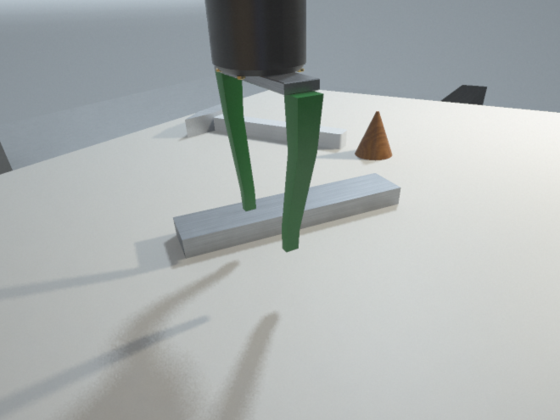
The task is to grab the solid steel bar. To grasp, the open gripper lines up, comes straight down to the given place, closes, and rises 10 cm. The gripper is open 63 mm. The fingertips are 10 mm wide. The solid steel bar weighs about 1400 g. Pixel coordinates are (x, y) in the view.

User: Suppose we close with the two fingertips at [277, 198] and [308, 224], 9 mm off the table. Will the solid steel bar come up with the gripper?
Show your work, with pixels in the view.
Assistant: Way in: clear.
The fingers overlap it by 10 mm from their tips.
Width at the pads: 42 mm
Once gripped, the pads press on it head-on.
Weight: about 1400 g
Center of mass: [292, 210], 1 mm horizontally from the middle of where it's gripped
The pads can hold that.
Answer: Yes.
